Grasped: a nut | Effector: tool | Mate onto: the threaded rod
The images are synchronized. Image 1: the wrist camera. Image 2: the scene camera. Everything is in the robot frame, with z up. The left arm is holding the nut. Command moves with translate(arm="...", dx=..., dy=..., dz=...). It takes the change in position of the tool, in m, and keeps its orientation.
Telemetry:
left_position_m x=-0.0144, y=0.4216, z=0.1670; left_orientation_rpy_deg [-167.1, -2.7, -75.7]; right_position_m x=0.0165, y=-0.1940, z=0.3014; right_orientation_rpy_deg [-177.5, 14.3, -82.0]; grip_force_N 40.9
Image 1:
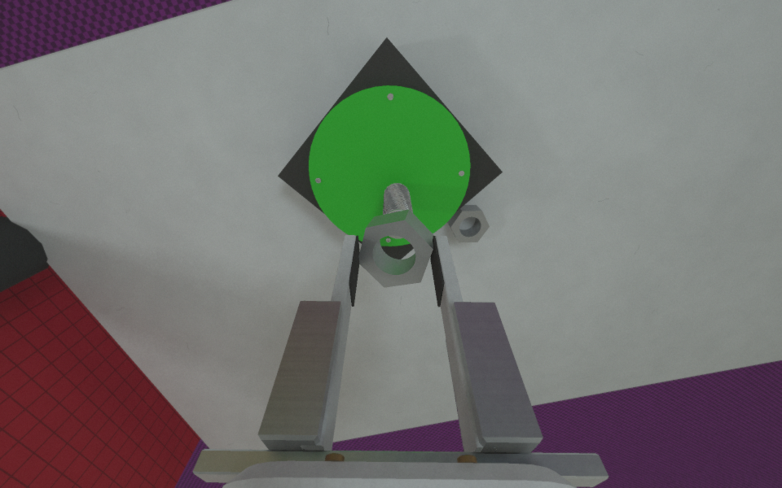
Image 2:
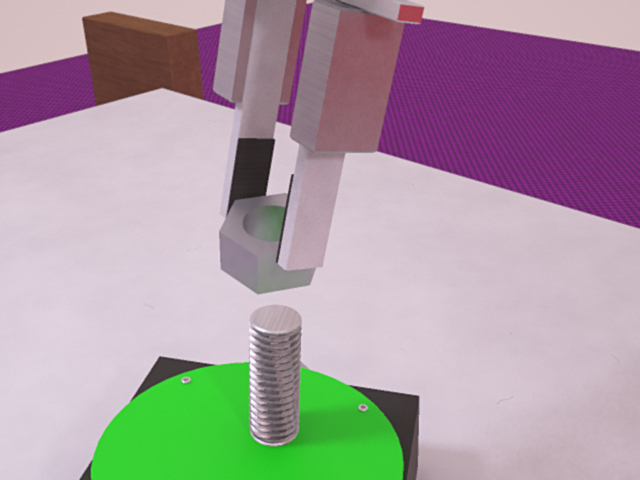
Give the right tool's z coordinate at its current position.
0.3014 m
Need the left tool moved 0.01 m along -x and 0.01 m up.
translate(arm="left", dx=-0.0100, dy=0.0000, dz=0.0100)
